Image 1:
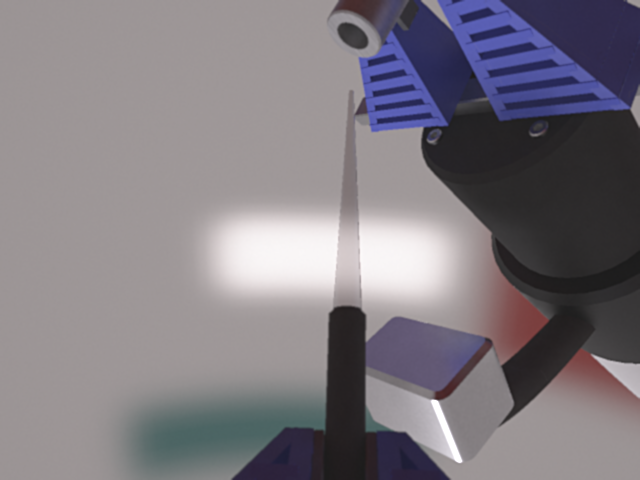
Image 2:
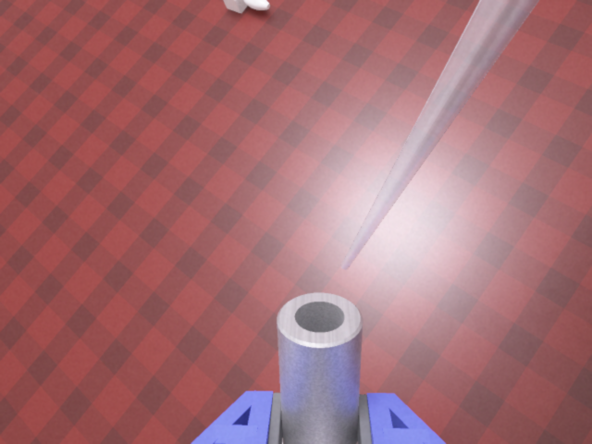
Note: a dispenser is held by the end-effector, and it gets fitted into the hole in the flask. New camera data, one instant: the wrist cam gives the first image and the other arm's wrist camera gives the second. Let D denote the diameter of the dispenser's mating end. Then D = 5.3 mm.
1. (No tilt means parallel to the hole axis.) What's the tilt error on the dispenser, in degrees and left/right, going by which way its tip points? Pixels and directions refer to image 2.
21° left

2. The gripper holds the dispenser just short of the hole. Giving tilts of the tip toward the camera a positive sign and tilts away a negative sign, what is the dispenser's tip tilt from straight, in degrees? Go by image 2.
-15°

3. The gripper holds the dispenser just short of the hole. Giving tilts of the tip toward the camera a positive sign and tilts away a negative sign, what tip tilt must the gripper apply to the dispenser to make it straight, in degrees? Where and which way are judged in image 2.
+15°

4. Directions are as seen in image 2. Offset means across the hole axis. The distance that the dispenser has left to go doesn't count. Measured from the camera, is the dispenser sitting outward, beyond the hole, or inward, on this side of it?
Inward

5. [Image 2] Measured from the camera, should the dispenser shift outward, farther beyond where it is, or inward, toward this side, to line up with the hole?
Outward

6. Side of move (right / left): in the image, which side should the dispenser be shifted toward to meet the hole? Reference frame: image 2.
Left
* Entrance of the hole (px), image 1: [352, 36]
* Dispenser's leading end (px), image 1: [351, 91]
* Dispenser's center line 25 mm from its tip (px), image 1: [349, 196]
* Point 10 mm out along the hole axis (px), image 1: [332, 70]
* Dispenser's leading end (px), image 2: [344, 266]
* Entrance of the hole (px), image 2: [319, 316]
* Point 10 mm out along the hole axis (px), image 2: [319, 261]
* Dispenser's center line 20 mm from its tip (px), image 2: [415, 151]
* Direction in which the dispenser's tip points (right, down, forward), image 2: [-0.32, 0.69, 0.65]
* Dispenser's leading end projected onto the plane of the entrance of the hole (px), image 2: [342, 336]
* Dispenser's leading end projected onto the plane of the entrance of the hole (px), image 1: [375, 49]

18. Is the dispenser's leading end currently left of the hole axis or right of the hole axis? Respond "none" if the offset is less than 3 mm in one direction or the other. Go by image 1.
Right

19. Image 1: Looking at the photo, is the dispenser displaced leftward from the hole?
No

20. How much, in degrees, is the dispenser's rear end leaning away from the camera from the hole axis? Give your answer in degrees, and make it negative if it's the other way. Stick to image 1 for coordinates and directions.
-11

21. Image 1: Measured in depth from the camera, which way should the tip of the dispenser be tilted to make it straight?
Toward the camera
